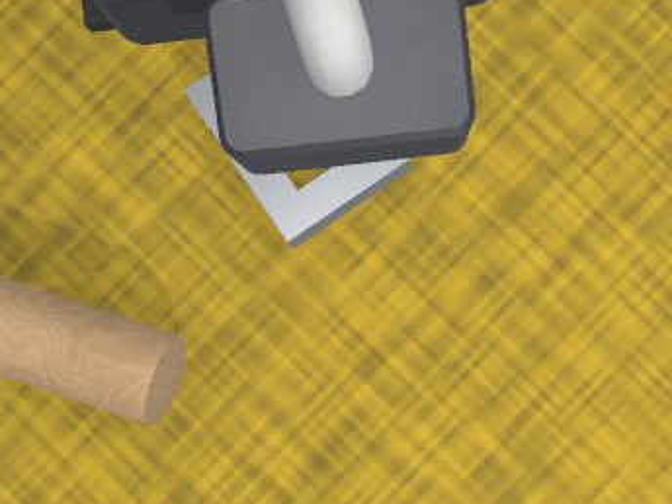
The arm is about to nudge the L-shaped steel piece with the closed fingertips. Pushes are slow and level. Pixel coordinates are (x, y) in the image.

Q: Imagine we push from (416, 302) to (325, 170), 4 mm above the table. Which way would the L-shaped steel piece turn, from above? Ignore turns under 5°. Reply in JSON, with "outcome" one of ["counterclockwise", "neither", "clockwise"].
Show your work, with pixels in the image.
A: In the image, it goes mostly up.
The center of mass is at (291, 168).
The push's line passes right of the center of mass.
Pushing up, right of the center of mass, turns it counterclockwise.
Answer: {"outcome": "counterclockwise"}
